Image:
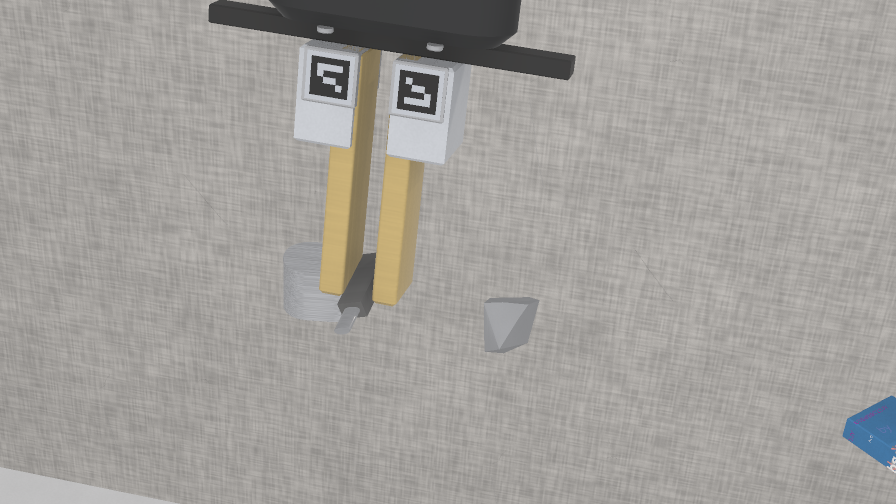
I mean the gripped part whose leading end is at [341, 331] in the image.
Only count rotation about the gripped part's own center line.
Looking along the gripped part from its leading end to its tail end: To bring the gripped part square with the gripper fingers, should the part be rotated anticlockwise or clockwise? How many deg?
20.6° clockwise
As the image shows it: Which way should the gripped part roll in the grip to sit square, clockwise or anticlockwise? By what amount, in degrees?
20.6° clockwise
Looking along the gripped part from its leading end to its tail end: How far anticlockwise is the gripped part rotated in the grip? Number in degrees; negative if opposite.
20.6
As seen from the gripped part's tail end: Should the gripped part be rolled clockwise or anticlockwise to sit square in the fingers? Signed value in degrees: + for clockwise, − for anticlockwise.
-20.6
